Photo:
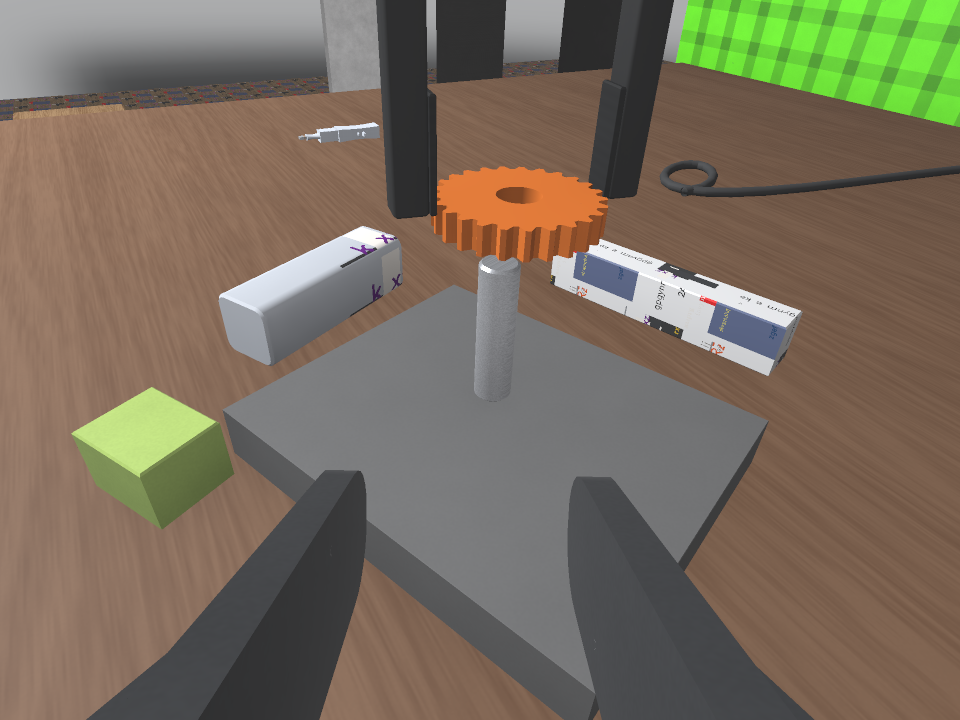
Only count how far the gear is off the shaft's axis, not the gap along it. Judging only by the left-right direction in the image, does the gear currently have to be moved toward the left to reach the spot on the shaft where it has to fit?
Yes
